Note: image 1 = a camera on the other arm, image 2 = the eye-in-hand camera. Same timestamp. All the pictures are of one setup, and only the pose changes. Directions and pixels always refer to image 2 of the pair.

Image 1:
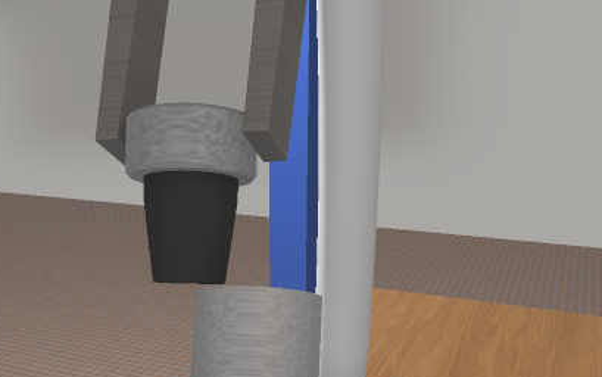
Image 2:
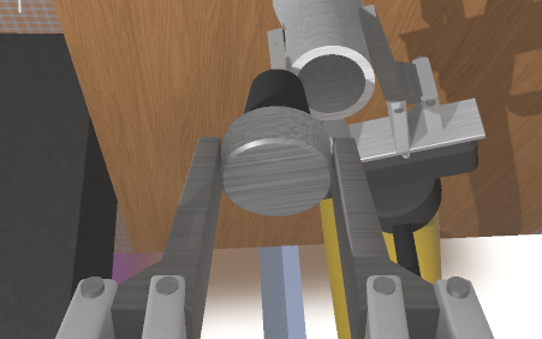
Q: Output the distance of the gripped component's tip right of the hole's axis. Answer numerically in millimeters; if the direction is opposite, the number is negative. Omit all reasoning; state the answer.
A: -19

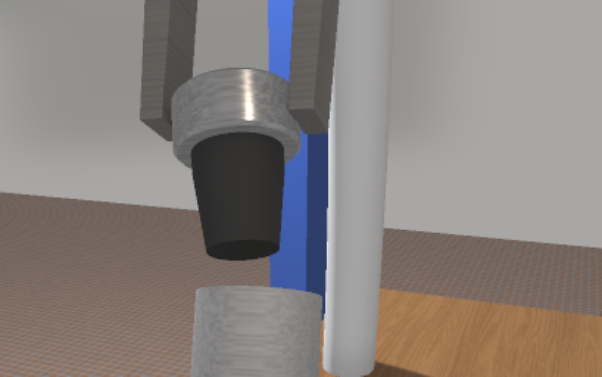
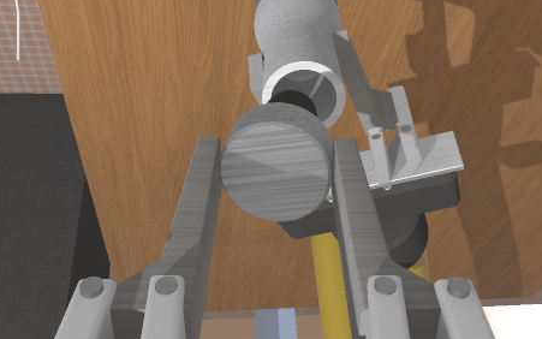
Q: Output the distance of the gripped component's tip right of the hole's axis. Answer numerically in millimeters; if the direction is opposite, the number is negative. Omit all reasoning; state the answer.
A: -5
